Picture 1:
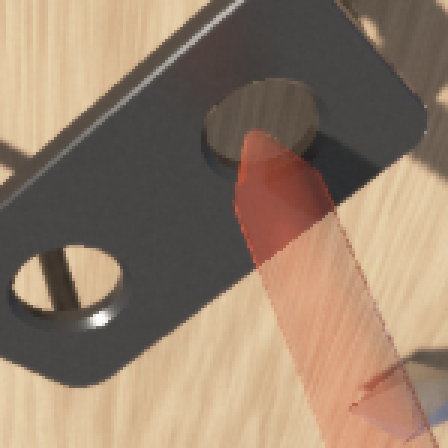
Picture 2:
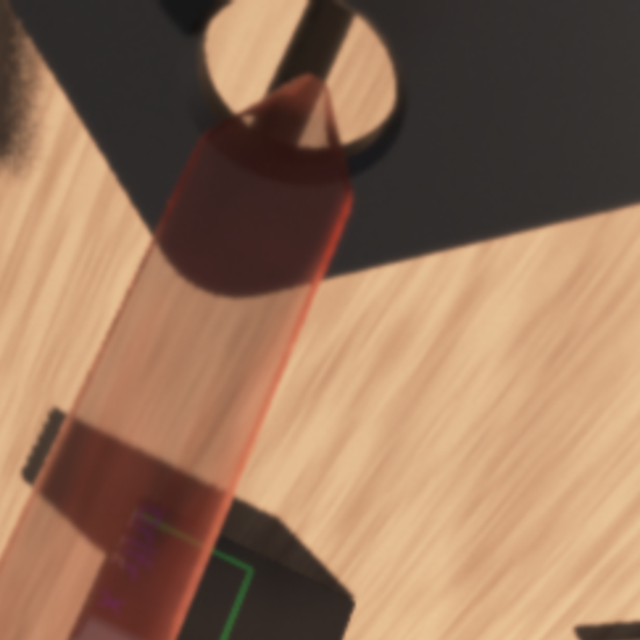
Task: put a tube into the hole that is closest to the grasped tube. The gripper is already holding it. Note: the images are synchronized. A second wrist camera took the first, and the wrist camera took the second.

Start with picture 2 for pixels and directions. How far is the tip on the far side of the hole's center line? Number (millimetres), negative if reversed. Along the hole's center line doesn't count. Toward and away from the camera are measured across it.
-1
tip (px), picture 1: [255, 139]
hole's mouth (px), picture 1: [266, 134]
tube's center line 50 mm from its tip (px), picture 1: [367, 411]
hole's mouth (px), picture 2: [290, 89]
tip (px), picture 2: [310, 92]
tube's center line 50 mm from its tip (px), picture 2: [113, 539]
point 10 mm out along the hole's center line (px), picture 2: [255, 167]
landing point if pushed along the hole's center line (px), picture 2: [311, 91]
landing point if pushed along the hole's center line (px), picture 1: [255, 138]
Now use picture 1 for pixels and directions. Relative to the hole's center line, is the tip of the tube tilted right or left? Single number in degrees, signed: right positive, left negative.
0
